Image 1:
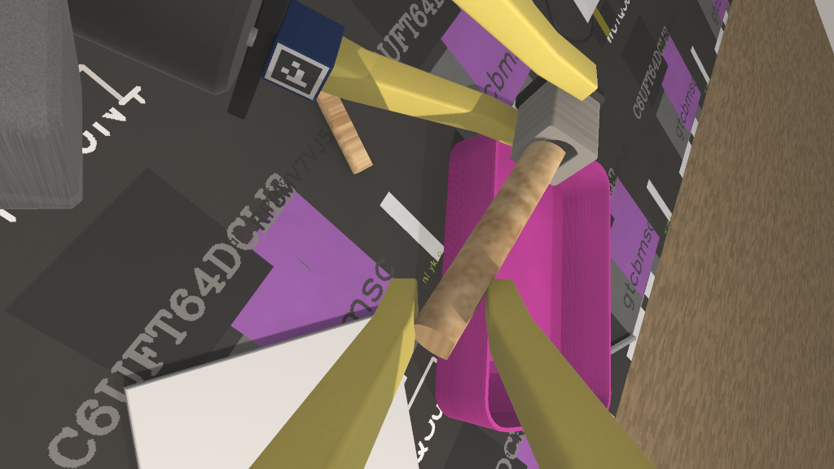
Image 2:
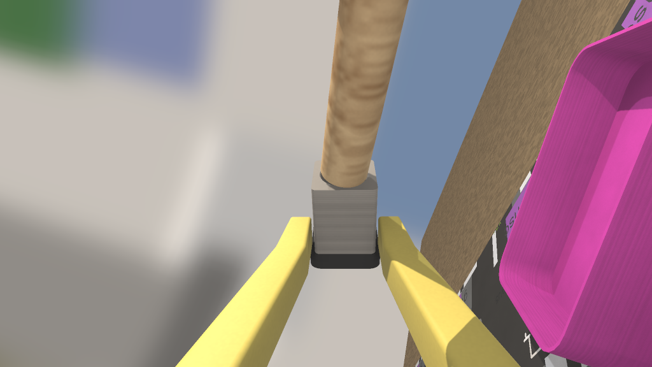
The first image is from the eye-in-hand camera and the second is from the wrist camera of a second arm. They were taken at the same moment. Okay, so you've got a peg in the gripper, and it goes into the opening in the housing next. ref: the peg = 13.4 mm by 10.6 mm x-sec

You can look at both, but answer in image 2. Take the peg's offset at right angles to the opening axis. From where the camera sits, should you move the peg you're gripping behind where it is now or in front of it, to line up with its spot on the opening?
Behind

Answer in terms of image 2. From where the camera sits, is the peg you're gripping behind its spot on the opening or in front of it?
In front

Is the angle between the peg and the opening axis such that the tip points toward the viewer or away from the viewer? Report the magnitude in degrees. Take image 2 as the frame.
16° away

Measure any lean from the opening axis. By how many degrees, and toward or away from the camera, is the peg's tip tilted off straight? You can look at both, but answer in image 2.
16 degrees, away from the camera.

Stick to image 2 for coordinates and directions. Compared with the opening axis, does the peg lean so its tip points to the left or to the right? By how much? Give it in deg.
8° left

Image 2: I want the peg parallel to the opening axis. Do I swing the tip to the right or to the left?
right

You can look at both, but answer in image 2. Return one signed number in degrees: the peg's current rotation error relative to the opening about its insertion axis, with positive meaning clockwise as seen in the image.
-24

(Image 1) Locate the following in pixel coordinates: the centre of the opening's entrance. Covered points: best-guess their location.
x=552, y=157

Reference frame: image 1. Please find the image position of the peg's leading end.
x=546, y=159

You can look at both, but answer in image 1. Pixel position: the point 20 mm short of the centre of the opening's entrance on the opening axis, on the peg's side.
x=546, y=211

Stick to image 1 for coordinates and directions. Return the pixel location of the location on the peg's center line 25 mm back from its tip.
x=510, y=219

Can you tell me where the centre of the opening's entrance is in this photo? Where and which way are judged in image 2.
x=344, y=173

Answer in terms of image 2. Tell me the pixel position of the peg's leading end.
x=344, y=170

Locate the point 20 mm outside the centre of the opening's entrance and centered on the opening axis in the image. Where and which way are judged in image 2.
x=343, y=107

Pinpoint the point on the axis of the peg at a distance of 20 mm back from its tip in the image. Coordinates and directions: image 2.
x=354, y=112

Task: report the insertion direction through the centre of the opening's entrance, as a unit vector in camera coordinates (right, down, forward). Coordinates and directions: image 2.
[0.03, 0.87, 0.50]

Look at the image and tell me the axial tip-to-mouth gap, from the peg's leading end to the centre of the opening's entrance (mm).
2.2

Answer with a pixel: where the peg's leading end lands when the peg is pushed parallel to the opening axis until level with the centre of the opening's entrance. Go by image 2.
x=344, y=177

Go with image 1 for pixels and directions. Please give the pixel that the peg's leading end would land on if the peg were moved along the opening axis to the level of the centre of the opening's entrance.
x=547, y=154

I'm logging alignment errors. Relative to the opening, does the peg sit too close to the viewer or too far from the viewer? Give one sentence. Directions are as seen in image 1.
It sits too close to the viewer.

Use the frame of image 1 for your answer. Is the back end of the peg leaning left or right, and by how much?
Left, 17°

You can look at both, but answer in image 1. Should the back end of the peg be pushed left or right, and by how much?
Right, 17°
